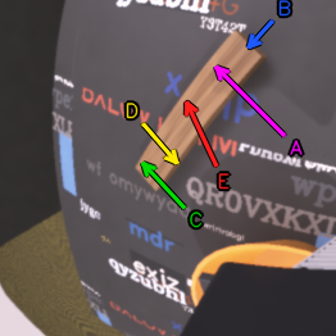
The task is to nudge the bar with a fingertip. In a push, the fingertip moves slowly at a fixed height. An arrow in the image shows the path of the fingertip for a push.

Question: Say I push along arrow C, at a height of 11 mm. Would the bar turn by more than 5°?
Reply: Yes
